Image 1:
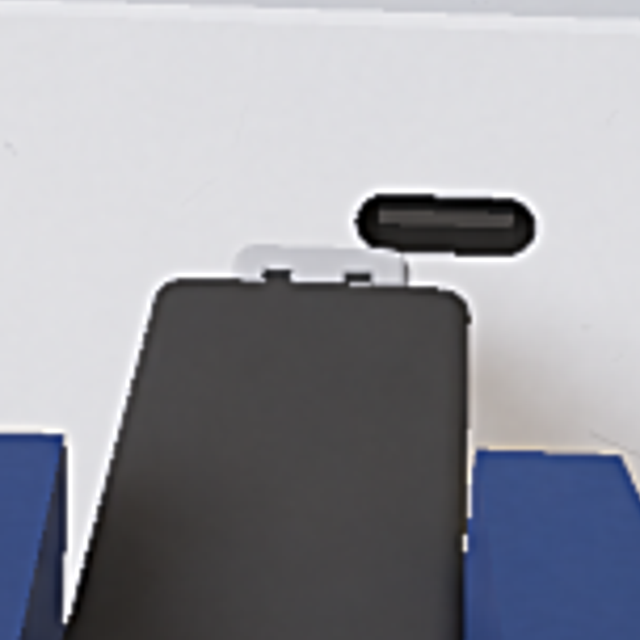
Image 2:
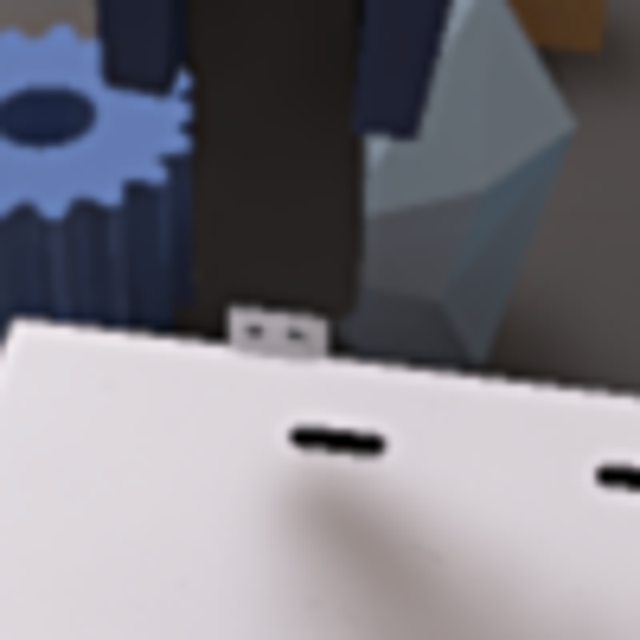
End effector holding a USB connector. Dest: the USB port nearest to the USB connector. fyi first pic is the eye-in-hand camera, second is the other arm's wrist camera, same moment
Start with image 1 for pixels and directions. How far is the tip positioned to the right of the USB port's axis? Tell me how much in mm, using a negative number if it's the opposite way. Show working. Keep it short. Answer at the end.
Tip at [321, 268], USB port at [445, 225]
Gap along the axis ≈ 8.8 mm
Pushed straight in, it lands at [331, 195]
Its miss has a component of 116.0 px to the left
Scale that way ≈ 20.21 px/mm
Offset = 116.0 / 20.21 = 5.7 mm
Answer: -5.7

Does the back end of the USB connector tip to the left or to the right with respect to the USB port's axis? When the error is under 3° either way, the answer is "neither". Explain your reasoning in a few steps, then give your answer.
Tip at [321, 268]
30 mm back along its center line: [270, 630]
If it were straight, that would be at [271, 613]
The difference has a component of 0.2 px to the right
At about 27.79 px/mm, that's 0.2 / 27.79 = 0.0 mm
Its back end leans asin(0.0 / 30) = 0° that way
Answer: neither

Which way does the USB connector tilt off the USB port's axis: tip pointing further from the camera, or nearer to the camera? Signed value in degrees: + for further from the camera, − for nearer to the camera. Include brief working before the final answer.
If it were straight, the USB connector would be seen about 25° from end-on
It's seen about 26° from end-on
Its back end leans 26 - 25 = 1° further from the camera, so its tip points nearer to the camera
Answer: -1

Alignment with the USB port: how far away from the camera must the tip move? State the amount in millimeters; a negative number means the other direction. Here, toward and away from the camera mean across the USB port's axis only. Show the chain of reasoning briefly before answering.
Image 1: tip at [321, 268], USB port at [445, 225]
Image 2: tip at [278, 350], USB port at [337, 441]
Let g be the gap along the axis, d the offset away from image 1's camera, and s the offset to the right in image 1
s ≈ -5.7 mm
In image 1 it looks 2.3 mm out along the axis: 0.4 g + 0.92 d + 0.05 s = 2.3
In image 2 it looks 7.7 mm out along the axis: 0.71 g - 0.7 d - 0.14 s = 7.7
Solving: g = 8.7 mm, d = -1.0 mm
Answer: 1.0
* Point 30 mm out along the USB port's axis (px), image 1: [433, 531]
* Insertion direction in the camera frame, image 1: [0.08, -0.32, 0.94]
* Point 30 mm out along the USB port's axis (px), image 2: [347, 176]
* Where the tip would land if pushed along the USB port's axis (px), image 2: [277, 422]

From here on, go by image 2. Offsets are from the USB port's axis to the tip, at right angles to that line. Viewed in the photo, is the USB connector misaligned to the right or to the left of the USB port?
Left

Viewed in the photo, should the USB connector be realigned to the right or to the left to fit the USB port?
Right
